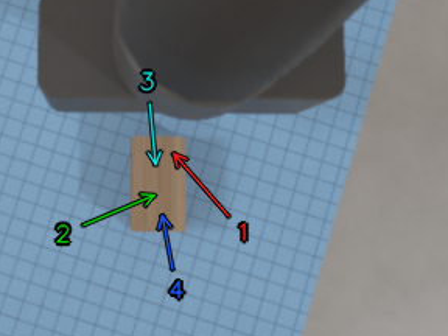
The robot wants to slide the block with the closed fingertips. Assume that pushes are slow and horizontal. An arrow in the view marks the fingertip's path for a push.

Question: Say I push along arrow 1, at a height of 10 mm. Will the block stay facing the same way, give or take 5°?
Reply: No.
